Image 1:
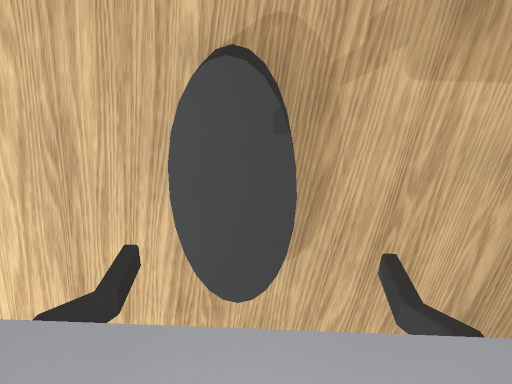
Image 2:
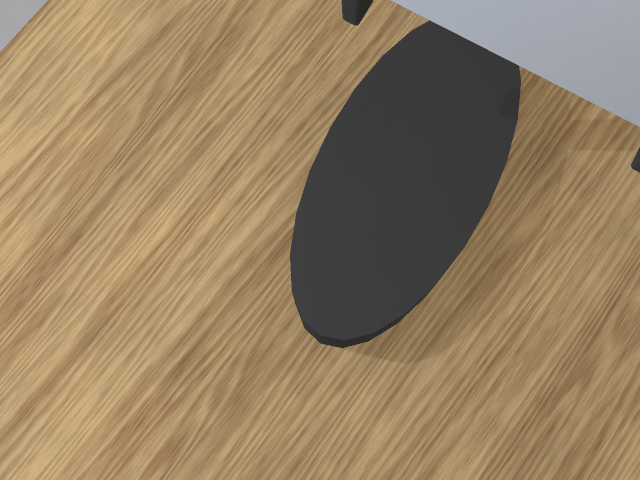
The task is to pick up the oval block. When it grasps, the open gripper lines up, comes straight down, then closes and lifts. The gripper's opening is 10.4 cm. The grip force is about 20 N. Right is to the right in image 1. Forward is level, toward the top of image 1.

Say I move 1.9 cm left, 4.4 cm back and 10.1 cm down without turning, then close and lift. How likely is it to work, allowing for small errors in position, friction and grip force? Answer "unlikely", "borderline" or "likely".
likely

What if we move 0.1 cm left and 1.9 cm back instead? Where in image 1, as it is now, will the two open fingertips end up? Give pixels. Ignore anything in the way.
(143, 289) and (372, 298)

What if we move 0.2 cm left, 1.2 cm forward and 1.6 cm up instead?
(118, 254) and (387, 263)

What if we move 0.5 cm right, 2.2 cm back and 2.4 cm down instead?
(167, 263) and (372, 271)

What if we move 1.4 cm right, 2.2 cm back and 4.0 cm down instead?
(191, 244) and (383, 251)

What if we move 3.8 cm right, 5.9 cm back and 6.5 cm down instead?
(239, 271) and (403, 277)

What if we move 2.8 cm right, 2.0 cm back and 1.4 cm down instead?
(210, 273) and (425, 281)

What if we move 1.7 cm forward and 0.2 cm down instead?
(136, 220) and (383, 229)

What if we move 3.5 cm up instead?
(113, 314) and (402, 325)
